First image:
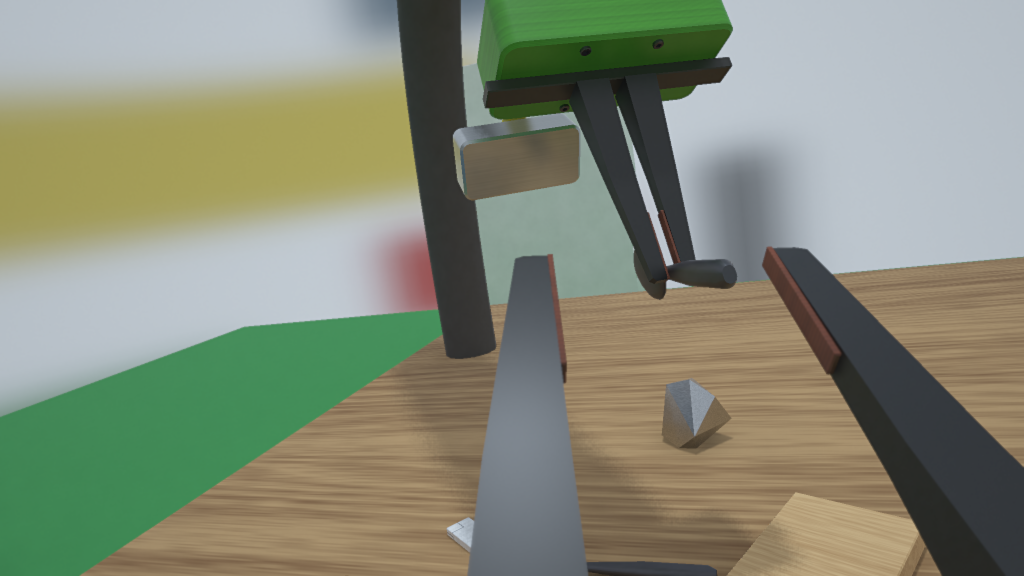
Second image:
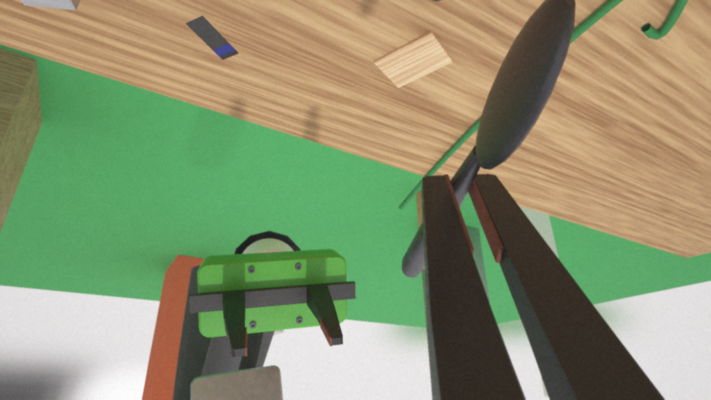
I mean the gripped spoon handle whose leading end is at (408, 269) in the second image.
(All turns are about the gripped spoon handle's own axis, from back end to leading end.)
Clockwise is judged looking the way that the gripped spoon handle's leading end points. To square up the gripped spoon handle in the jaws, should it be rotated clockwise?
No

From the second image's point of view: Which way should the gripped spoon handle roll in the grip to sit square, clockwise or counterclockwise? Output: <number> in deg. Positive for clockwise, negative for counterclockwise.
-10

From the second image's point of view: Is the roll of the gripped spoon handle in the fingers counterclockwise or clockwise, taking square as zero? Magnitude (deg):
Clockwise, 10°

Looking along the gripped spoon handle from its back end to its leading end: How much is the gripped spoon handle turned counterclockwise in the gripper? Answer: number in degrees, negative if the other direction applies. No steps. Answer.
-10
